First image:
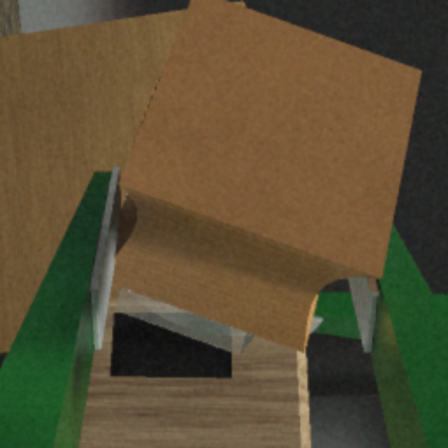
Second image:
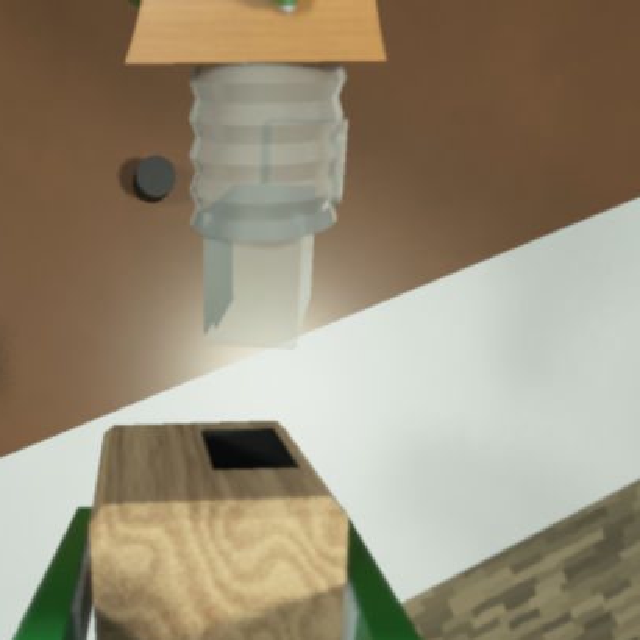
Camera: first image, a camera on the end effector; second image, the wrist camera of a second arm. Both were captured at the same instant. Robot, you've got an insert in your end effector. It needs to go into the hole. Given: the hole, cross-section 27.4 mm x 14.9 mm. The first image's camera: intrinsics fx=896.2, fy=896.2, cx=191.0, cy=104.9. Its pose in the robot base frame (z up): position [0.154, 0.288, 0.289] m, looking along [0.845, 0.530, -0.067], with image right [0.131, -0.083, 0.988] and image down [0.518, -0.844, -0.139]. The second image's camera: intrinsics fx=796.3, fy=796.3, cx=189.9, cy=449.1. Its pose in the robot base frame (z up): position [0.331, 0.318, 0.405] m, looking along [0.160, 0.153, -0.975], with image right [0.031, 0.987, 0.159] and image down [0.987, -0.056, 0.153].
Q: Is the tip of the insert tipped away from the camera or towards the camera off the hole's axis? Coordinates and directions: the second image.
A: Away

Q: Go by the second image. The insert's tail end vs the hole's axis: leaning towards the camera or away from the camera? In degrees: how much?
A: Towards, 11 degrees

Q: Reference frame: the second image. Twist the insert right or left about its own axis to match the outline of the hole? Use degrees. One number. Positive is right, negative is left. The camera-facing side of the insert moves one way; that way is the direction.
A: 16

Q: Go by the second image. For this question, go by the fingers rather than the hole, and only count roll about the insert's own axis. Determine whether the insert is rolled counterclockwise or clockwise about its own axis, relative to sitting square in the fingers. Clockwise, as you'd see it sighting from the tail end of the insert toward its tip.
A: Clockwise

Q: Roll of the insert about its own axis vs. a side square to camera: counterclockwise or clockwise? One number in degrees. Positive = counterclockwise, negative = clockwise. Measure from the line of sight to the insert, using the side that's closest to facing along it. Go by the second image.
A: -7

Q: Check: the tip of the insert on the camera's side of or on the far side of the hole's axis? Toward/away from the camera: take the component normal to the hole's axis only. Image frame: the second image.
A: Camera's side
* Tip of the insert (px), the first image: (186, 301)
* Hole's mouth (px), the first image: (171, 344)
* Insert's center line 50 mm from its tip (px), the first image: (240, 199)
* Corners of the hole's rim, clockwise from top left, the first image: (113, 312), (231, 313), (231, 378), (109, 376)
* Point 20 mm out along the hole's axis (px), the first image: (168, 315)
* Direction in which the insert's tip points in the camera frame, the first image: [-0.18, 0.51, 0.84]
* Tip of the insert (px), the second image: (261, 322)
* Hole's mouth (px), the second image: (245, 447)
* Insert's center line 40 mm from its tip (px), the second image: (268, 64)
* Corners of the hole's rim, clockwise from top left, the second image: (200, 429), (273, 427), (300, 468), (212, 470)
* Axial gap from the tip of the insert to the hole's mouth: 23 mm
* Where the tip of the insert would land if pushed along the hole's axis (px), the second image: (259, 452)
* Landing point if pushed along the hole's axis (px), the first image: (187, 336)

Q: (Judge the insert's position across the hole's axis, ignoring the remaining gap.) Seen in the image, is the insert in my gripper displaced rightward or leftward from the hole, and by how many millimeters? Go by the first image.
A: Rightward, 4 mm

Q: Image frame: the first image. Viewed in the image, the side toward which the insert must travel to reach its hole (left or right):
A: Left
